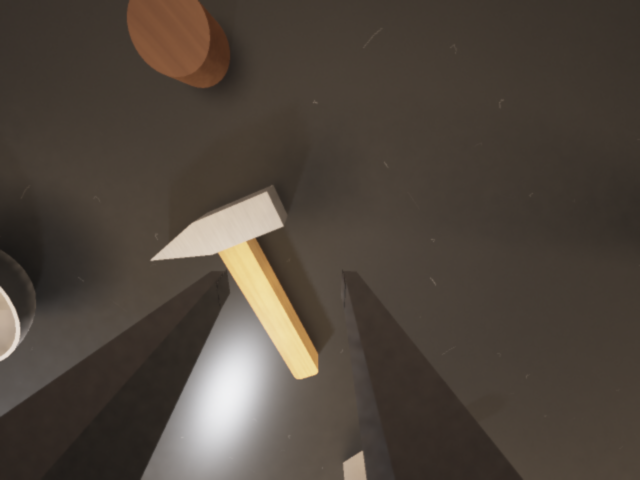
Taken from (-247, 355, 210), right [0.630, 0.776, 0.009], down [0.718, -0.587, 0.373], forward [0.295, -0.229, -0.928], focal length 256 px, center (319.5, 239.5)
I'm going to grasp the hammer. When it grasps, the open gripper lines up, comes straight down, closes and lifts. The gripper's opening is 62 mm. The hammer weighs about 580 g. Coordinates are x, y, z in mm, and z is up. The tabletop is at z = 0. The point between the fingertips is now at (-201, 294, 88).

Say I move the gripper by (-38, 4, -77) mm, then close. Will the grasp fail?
Yes
